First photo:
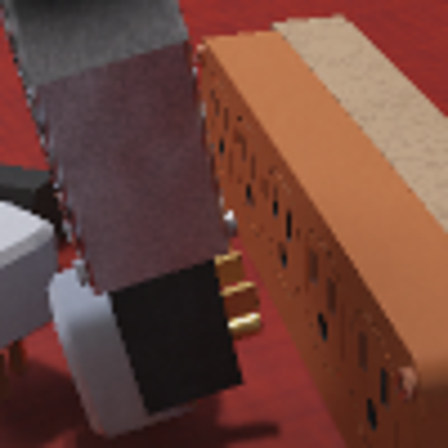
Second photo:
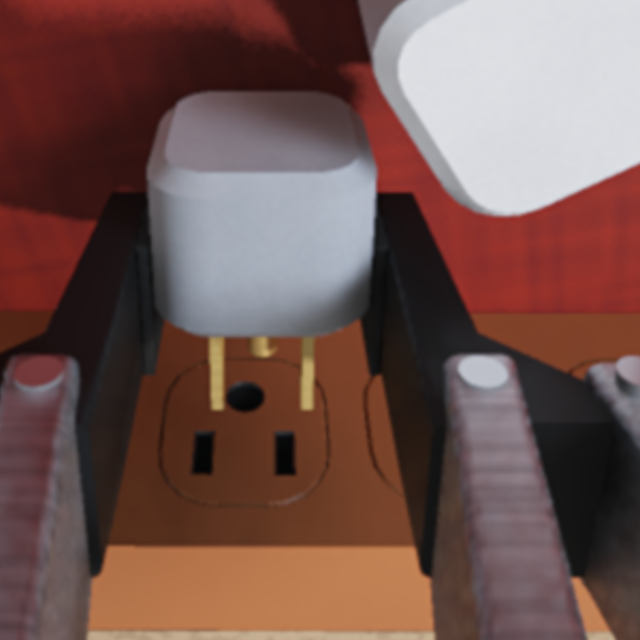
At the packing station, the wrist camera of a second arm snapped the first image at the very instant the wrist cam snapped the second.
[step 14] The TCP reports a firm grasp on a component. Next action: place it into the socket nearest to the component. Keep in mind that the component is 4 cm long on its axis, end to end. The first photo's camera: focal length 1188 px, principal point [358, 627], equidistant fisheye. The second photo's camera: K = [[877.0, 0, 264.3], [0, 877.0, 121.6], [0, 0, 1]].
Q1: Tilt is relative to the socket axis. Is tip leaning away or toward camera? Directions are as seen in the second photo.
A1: toward
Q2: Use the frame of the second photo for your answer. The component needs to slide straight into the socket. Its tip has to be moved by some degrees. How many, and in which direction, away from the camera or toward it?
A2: 9 degrees, away from the camera.
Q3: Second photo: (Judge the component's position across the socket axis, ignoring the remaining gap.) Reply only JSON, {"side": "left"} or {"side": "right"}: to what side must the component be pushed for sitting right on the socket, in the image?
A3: {"side": "left"}
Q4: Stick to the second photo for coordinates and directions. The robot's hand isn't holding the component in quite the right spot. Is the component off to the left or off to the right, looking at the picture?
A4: It's off to the right.
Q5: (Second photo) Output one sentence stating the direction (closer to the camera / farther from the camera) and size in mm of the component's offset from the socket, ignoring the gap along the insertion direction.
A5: The component is 1.9 mm closer to the camera.
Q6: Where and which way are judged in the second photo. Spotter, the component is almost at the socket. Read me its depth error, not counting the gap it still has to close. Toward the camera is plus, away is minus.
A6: +1.9 mm
